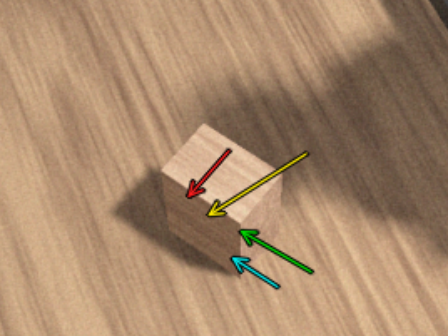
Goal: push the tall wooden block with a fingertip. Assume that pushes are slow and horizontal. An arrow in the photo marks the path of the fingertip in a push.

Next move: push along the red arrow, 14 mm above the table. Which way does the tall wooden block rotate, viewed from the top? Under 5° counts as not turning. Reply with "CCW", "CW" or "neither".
CCW
